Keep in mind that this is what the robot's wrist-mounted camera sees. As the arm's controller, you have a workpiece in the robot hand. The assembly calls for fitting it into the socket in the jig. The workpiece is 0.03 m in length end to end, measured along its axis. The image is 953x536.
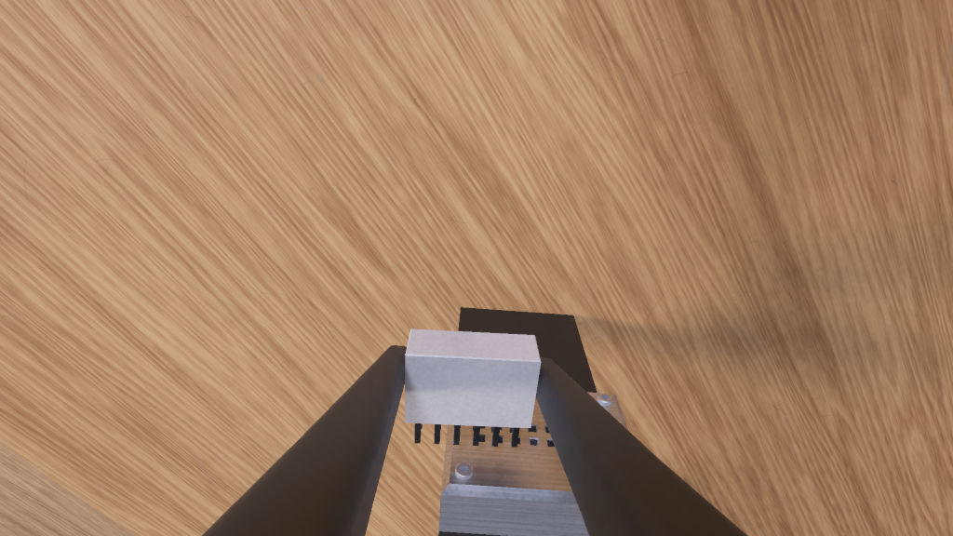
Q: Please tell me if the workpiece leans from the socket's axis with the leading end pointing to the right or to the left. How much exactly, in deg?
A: 0°
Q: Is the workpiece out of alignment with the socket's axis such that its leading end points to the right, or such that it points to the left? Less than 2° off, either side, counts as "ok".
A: ok
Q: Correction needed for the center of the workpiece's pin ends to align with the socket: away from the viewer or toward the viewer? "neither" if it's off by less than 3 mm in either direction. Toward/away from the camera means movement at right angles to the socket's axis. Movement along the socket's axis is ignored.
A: Away
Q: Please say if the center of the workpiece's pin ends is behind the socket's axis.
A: No
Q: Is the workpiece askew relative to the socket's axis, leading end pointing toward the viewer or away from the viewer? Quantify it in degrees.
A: 1° toward
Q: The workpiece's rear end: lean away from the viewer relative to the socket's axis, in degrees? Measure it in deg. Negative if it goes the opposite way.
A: 1
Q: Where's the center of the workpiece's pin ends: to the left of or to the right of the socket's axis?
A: Left
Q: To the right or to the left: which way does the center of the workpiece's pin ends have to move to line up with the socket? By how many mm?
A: 16 mm right
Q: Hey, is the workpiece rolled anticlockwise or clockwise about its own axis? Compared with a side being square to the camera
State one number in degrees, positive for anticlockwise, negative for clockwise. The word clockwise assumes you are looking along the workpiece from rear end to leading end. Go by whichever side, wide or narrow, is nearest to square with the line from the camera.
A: 3
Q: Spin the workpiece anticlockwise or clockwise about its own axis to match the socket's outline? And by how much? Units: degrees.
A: 2° clockwise
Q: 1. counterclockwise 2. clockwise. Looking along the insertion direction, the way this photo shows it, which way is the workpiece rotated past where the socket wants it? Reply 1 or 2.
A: 1
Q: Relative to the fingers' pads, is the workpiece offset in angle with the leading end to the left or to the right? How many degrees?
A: 2° right
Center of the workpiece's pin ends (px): (466, 435)
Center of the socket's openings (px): (524, 434)
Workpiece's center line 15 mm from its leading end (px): (469, 391)
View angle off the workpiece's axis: 45°
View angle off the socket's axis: 45°
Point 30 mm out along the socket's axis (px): (537, 349)
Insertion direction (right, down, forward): [-0.07, 0.89, 0.45]
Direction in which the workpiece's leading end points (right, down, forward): [-0.07, 0.90, 0.43]
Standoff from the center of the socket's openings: 6 mm
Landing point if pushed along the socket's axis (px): (464, 452)
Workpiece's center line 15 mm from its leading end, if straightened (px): (469, 392)
